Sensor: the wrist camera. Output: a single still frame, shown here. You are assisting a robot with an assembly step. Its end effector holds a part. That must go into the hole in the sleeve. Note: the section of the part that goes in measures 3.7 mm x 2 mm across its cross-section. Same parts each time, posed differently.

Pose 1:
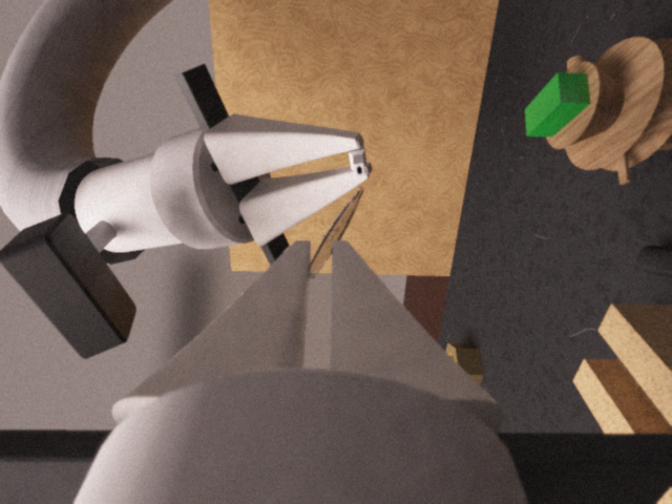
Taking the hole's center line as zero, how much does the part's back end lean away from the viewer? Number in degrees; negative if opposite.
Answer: -7
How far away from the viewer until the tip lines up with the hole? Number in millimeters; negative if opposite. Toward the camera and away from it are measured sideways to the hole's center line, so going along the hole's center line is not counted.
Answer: -4
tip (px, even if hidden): [362, 189]
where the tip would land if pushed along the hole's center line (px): [361, 178]

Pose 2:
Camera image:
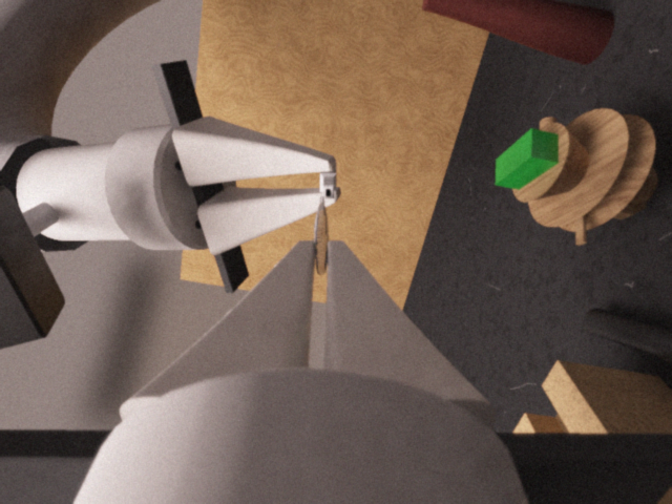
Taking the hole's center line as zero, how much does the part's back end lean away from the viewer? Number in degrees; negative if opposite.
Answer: -7
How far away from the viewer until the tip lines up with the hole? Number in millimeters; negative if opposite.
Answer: -3
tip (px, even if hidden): [322, 198]
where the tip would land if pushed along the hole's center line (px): [322, 197]

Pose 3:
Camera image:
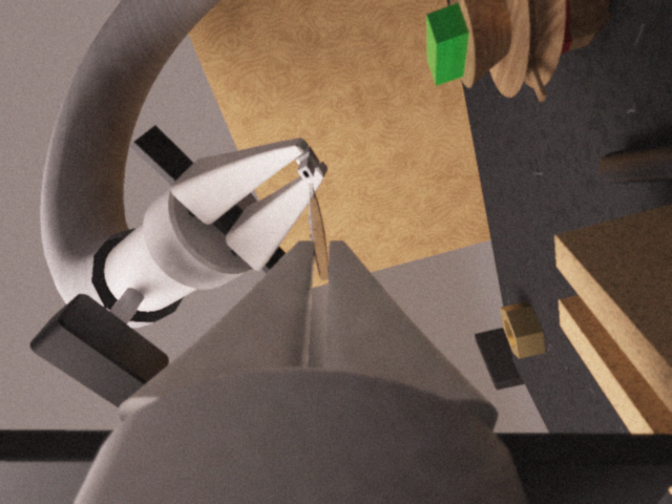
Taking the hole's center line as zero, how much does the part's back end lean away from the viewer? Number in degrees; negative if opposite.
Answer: -5
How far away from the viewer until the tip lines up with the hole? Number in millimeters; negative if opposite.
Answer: -1
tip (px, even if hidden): [310, 185]
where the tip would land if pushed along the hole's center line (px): [312, 176]

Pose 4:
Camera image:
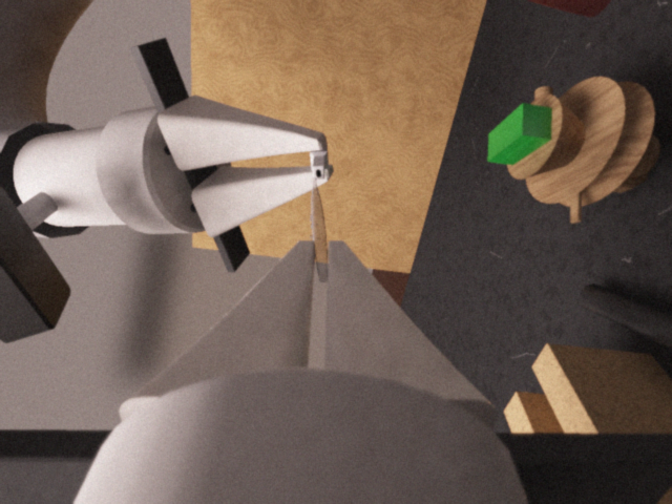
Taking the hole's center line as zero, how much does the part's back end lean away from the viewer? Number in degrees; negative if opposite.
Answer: -4
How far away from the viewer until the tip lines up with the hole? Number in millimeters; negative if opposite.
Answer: -3
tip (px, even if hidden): [314, 180]
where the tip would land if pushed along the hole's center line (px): [314, 178]

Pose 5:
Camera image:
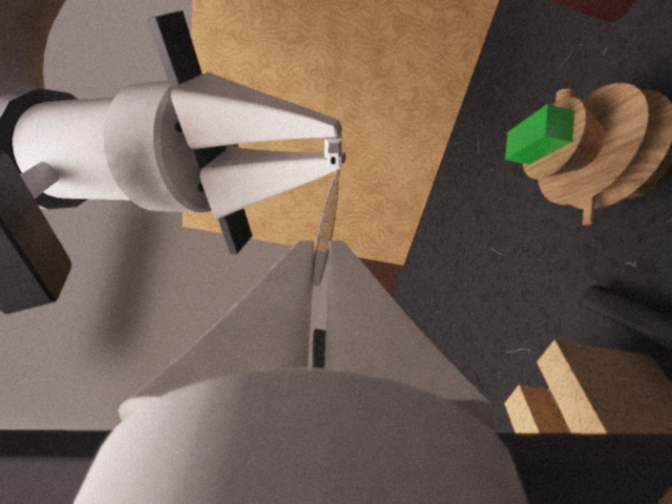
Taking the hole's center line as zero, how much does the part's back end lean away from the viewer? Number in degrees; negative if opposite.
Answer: -1
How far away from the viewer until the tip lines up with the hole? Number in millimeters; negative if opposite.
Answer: -3
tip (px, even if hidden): [338, 170]
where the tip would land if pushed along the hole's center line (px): [338, 165]

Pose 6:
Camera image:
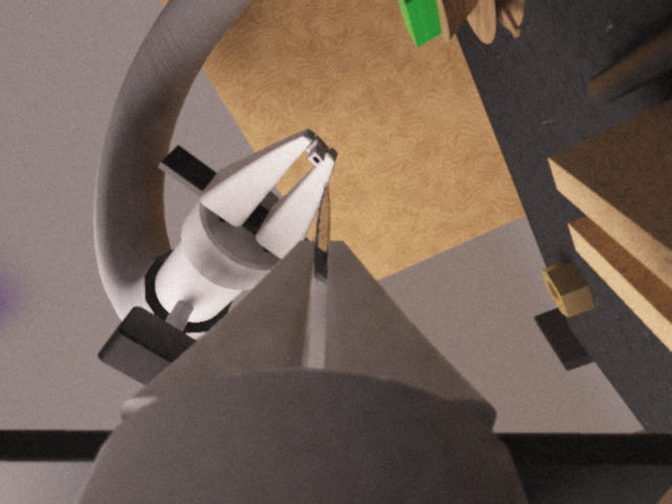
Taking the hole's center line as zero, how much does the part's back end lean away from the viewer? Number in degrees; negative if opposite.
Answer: -2
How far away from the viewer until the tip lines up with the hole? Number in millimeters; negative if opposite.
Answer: -2
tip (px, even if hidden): [326, 184]
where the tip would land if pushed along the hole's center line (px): [327, 164]

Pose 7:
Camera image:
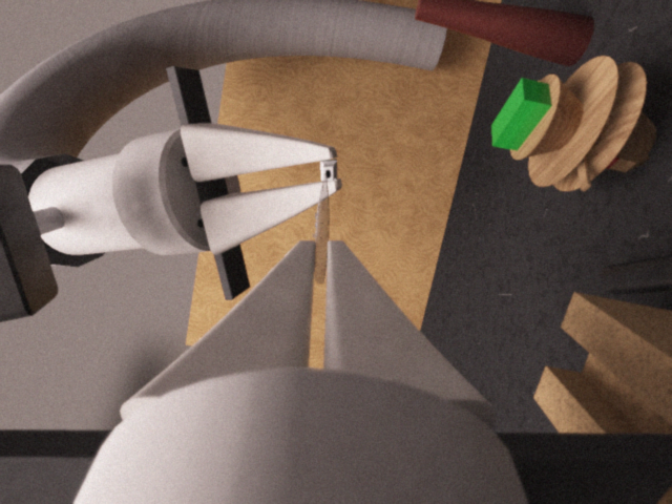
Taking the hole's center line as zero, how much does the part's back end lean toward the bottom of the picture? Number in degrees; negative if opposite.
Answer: +16
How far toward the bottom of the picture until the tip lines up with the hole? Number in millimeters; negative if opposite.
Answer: 0
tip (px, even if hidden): [325, 176]
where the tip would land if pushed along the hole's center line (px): [326, 174]

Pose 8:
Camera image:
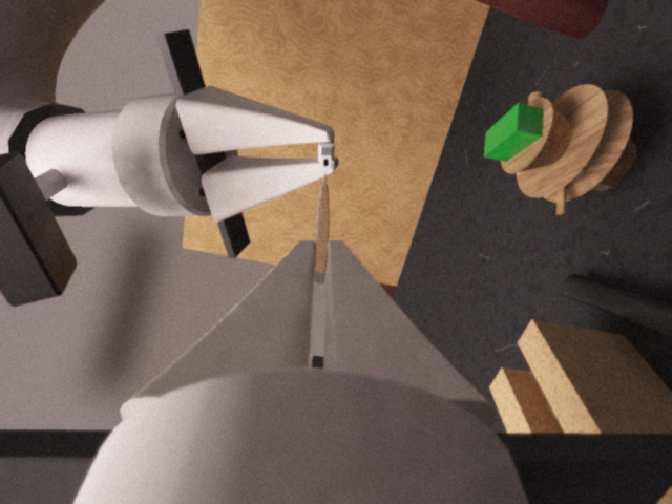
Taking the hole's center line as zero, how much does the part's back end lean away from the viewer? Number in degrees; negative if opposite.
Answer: 0
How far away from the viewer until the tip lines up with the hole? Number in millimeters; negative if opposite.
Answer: 0
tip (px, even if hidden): [325, 176]
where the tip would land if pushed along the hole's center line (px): [326, 162]
